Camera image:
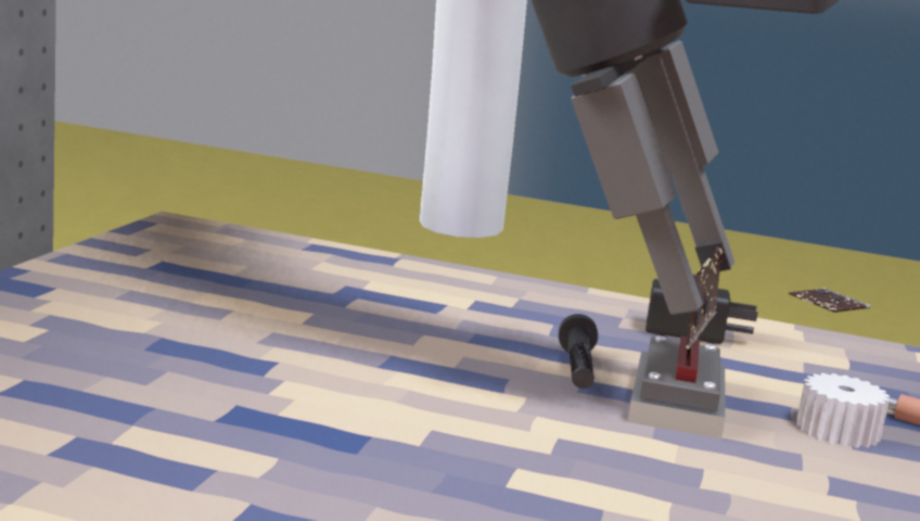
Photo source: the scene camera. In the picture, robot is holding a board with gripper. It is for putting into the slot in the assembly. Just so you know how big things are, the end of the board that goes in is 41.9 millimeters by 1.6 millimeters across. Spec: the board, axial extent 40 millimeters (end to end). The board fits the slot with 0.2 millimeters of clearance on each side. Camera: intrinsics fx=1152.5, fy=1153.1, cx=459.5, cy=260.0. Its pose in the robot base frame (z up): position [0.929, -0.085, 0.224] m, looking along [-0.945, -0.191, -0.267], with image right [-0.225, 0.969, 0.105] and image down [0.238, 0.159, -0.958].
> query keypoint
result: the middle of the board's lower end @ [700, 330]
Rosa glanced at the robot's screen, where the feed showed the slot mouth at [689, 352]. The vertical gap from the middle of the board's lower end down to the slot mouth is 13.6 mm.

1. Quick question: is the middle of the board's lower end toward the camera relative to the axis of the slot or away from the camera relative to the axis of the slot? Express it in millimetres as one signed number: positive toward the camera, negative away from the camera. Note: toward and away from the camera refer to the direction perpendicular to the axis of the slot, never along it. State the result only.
3.0
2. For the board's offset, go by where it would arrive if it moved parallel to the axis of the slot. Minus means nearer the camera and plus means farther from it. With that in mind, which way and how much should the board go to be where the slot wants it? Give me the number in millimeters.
+3.0 mm
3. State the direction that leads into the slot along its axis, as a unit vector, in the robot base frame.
[0.00, 0.00, -1.00]
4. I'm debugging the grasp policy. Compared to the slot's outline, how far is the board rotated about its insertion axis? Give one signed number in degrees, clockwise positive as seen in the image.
16°
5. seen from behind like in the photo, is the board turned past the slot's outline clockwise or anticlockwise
clockwise
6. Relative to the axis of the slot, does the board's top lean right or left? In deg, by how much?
Left, 3°
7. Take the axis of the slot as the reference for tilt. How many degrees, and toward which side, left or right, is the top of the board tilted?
3 degrees, left
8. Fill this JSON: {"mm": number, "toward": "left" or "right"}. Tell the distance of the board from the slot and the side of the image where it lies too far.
{"mm": 4.0, "toward": "right"}
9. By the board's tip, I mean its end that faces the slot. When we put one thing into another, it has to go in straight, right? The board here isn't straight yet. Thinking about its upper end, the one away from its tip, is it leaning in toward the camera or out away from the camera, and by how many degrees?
In toward the camera, 11 degrees.
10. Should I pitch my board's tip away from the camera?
No.
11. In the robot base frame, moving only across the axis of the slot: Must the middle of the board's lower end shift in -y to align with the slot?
Yes
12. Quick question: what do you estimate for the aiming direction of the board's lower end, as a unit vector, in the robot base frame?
[-0.20, 0.05, -0.98]
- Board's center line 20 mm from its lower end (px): [704, 295]
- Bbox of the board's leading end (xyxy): [686, 313, 715, 348]
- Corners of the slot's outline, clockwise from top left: [688, 339], [691, 340], [689, 366], [686, 365]
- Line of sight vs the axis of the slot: 72°
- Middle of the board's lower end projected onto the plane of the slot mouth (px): [696, 355]
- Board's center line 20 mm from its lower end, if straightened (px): [707, 293]
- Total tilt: 12°
